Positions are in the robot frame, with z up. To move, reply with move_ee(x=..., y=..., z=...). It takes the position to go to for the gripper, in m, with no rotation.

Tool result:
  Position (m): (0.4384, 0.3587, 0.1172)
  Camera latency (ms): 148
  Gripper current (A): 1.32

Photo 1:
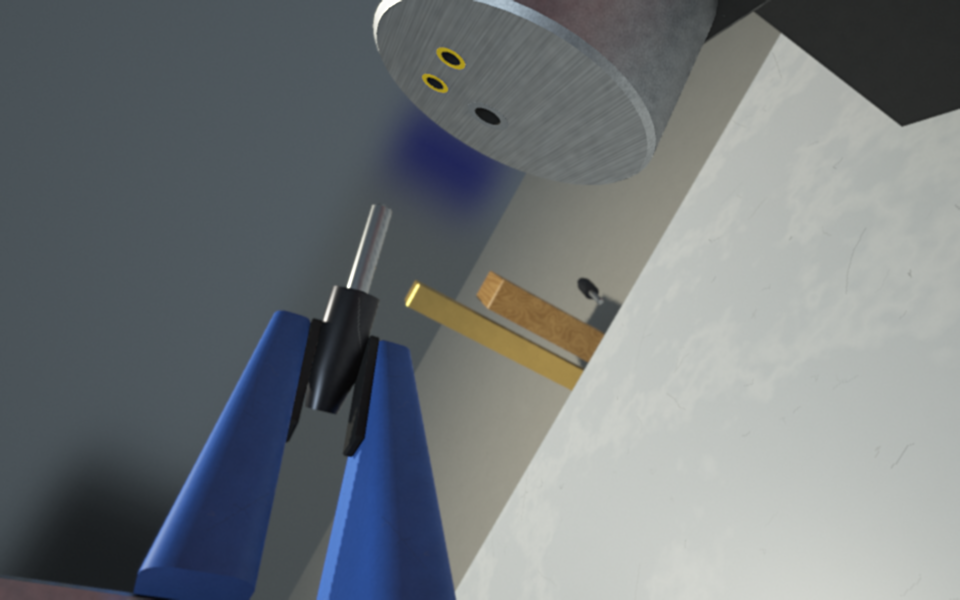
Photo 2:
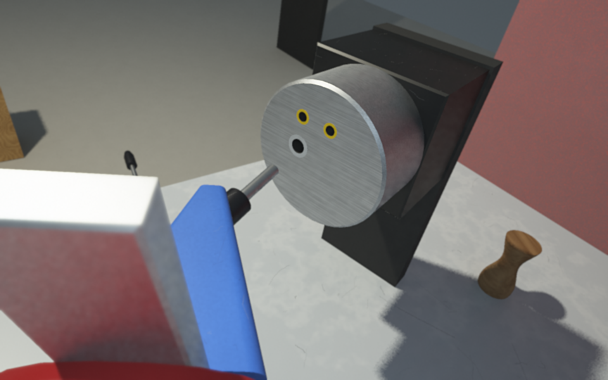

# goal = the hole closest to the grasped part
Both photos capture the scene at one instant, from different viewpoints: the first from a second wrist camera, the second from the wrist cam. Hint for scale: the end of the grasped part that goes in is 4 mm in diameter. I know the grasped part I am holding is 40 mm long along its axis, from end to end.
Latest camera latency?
148 ms
